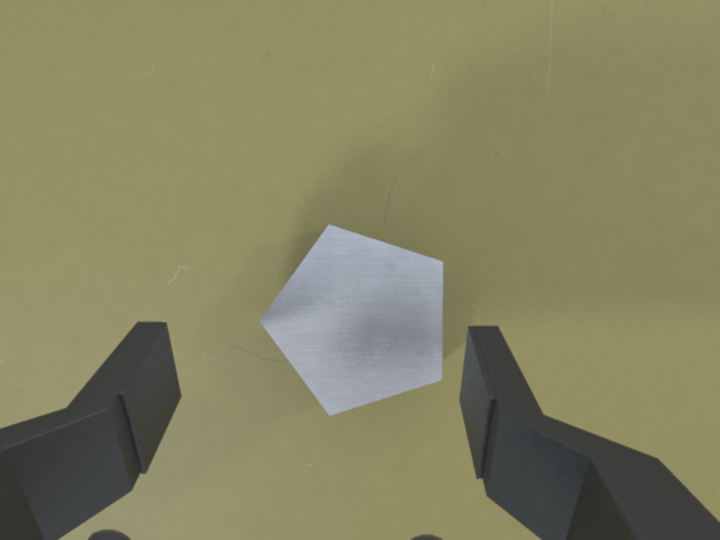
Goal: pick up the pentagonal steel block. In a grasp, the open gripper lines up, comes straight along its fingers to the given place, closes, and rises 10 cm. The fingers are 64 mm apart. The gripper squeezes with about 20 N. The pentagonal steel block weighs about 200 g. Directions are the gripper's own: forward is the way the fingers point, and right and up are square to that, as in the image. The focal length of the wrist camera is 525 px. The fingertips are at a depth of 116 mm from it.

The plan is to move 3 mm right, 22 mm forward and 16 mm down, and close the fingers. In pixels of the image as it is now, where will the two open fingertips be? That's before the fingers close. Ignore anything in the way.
(221, 355) and (455, 358)

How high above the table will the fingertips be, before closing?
13 mm

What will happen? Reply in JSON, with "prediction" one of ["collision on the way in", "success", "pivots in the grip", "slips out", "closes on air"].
{"prediction": "slips out"}

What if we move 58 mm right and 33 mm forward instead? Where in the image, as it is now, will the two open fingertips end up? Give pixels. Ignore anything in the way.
(422, 288) and (654, 291)
